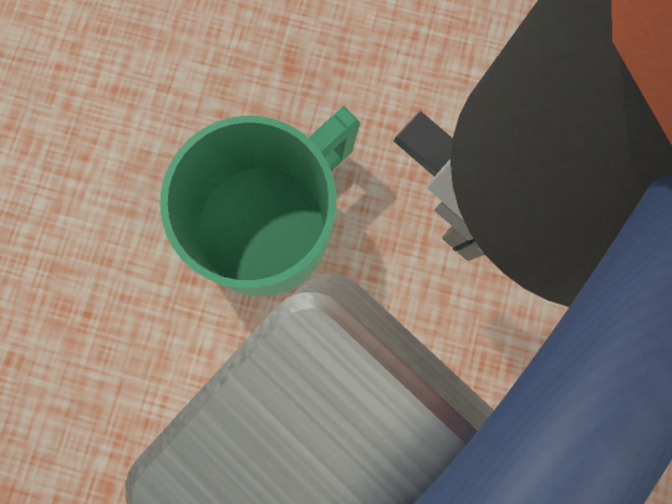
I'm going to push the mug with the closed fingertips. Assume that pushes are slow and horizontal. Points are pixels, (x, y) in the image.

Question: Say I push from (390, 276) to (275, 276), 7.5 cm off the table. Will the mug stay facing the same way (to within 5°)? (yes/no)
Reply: no
